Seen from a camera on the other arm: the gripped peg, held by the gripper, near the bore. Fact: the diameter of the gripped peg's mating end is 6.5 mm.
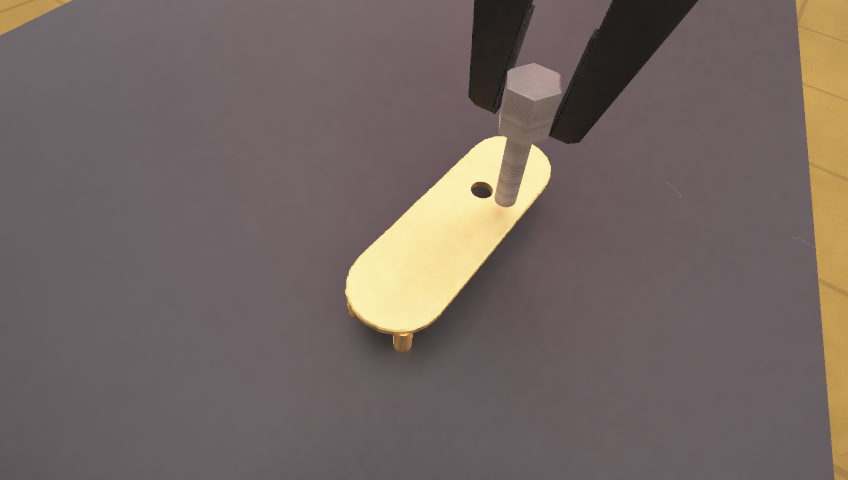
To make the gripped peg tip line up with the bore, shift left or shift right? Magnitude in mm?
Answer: 7 mm left
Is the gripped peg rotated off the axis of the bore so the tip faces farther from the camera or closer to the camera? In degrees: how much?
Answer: 1.4 degrees farther
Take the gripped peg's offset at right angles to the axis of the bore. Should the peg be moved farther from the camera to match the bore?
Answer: Yes
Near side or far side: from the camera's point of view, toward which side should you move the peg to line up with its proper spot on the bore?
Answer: Far side
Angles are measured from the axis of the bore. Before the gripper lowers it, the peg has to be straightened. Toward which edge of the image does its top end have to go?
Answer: Right
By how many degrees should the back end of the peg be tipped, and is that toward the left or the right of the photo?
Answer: 2.7°, toward the right.
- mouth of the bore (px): x=481, y=189
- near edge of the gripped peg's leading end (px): x=503, y=206
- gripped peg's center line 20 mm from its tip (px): x=517, y=150
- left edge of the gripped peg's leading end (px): x=496, y=198
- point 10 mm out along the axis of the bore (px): x=487, y=166
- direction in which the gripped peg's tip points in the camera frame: [-0.02, 0.56, 0.83]
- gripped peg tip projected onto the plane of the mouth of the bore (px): x=502, y=207
